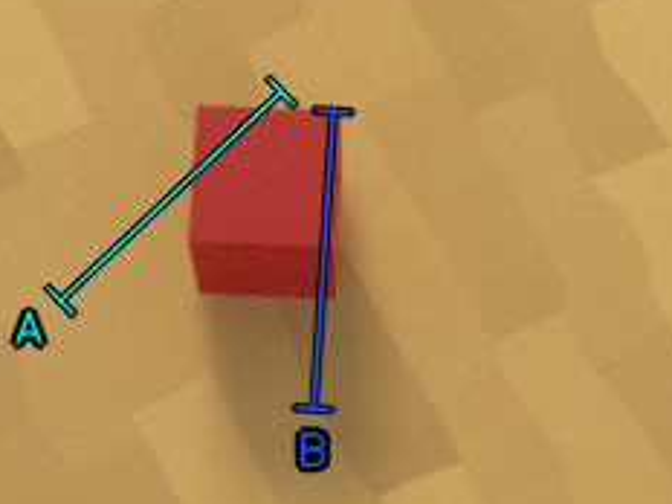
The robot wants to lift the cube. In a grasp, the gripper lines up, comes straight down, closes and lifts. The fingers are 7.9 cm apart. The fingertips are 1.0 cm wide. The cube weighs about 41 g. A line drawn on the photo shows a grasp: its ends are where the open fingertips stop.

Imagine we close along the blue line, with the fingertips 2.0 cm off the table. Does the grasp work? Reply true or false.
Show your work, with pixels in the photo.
Open fingertips: [313, 408] and [333, 111]
Way in: clear.
The fingers overlap it by 1.5 cm from their tips.
Width at the pads: 3.5 cm
Once gripped, the pads press on it about 5° from head-on.
Weight: about 41 g
Center of mass: [267, 204], 1.6 cm horizontally from the middle of where it's gripped
The pads can hold that.
Answer: true
